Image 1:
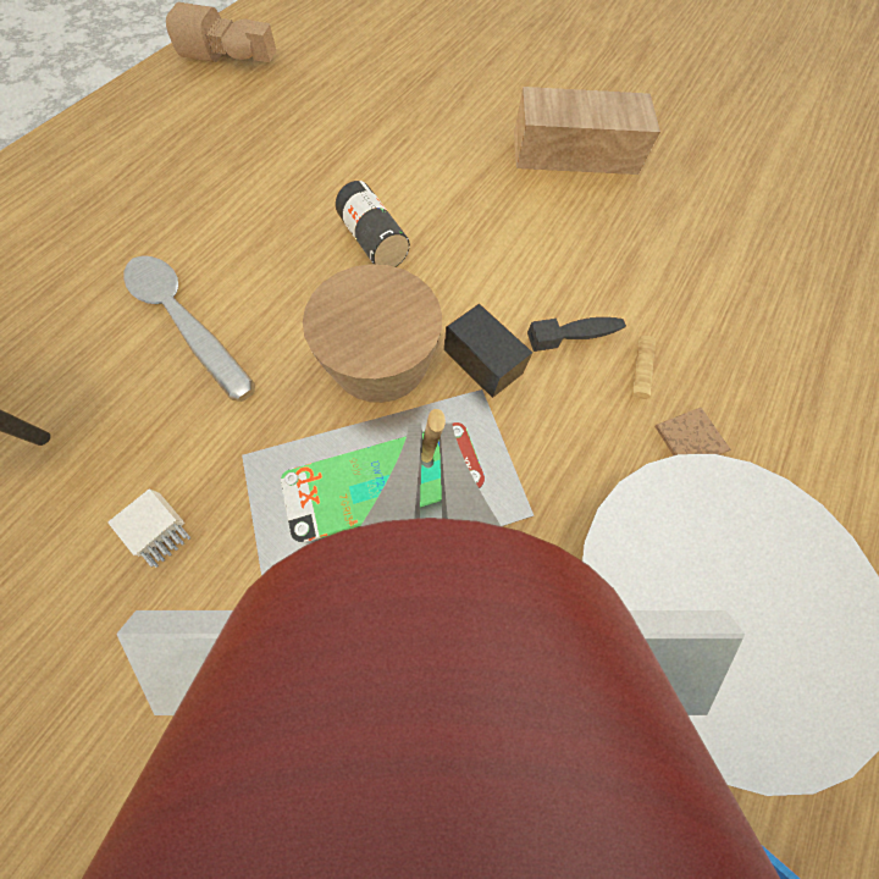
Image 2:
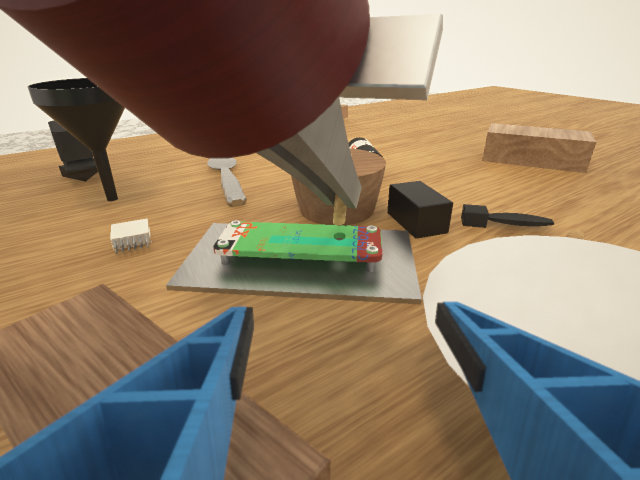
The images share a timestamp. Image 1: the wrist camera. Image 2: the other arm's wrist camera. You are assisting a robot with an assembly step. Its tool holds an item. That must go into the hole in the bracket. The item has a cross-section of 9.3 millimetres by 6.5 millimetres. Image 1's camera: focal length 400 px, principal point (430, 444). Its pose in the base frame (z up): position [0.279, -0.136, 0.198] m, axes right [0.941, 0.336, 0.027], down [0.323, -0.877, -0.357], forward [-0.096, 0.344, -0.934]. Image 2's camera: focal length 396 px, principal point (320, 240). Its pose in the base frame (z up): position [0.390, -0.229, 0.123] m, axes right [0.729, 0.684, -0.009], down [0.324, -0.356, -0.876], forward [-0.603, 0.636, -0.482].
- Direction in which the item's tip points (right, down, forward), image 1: [-0.11, 0.33, 0.94]
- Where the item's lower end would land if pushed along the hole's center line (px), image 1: (426, 459)
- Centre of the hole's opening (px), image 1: (426, 458)
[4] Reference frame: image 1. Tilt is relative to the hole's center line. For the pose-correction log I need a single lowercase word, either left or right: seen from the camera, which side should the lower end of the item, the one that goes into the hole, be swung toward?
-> right
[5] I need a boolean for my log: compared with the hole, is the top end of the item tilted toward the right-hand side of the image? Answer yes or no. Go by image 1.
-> yes
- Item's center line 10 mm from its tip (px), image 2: (340, 205)
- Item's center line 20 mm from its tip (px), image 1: (431, 437)
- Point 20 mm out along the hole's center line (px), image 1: (427, 443)
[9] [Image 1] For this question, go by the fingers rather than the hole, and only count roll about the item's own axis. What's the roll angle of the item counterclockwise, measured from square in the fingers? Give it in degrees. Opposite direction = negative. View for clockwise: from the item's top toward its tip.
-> 0
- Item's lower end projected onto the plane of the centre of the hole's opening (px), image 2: (338, 236)
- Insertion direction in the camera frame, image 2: [0.01, 0.88, 0.48]
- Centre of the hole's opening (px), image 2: (339, 236)
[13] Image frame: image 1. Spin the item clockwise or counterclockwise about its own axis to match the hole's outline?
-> Counterclockwise
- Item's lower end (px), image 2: (339, 221)
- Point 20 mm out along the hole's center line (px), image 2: (340, 204)
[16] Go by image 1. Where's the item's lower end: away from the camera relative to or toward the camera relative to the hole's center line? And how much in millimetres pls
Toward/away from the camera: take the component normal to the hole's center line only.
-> 0.4 mm toward
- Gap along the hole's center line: 9.4 mm
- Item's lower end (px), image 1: (426, 452)
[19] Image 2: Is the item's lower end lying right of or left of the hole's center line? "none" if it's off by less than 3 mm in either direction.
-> none
